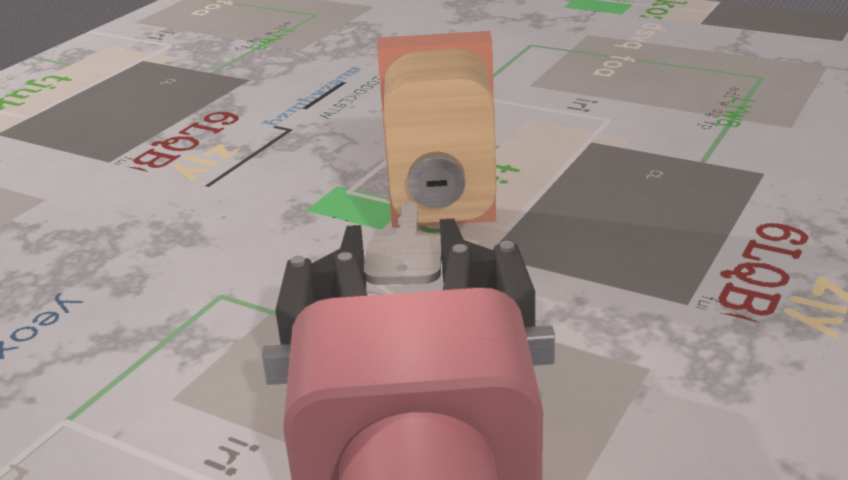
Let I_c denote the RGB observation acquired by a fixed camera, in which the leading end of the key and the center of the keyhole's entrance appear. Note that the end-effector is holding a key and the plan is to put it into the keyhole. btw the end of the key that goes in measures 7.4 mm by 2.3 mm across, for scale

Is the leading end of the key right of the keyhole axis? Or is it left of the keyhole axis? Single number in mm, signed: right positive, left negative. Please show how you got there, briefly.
Leading end at [408, 203], keyhole at [436, 183]
Gap along the axis ≈ 0.2 mm
Pushed straight in, it lands at [408, 203]
Its miss has a component of 29.3 px left
Scale that way ≈ 2.68 px/mm
Offset = 29.3 / 2.68 = 10.9 mm
Answer: -10.9

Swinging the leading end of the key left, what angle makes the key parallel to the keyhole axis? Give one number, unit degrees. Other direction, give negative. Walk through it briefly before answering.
Leading end at [408, 203]
50 mm back along its center line: [401, 276]
If it were straight, that would be at [409, 276]
The difference has a component of 7.5 px left
At about 3.0 px/mm, that's 7.5 / 3.0 = 2.5 mm
Its rear end leans asin(2.5 / 50) = 3° that way, so its leading end points right
Answer: 3

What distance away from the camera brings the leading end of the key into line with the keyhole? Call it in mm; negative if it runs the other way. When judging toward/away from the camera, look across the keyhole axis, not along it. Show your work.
Leading end at [408, 203], keyhole at [436, 183]
Gap along the axis ≈ 0.2 mm
Pushed straight in, it lands at [408, 203]
Its miss has a component of 18.7 px farther from the camera
Scale that way ≈ 2.35 px/mm
Offset = 18.7 / 2.35 = 8.0 mm
Answer: -8.0
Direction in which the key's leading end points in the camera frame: [0.03, -0.53, 0.85]
